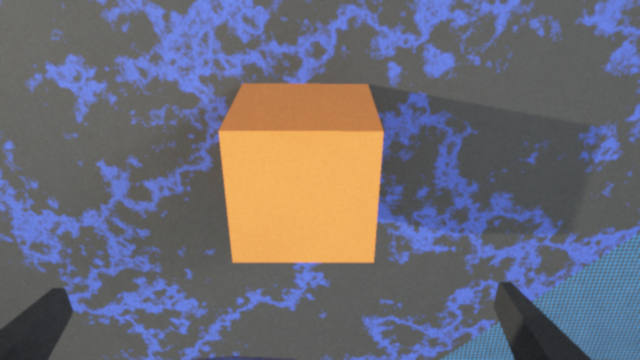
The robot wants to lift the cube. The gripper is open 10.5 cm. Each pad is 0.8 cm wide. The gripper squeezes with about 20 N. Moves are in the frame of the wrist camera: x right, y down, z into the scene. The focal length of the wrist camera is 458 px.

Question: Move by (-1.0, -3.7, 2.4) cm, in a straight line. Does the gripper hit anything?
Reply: No

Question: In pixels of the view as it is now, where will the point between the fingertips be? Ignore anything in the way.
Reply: (256, 153)

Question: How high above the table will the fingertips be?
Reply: 10.4 cm
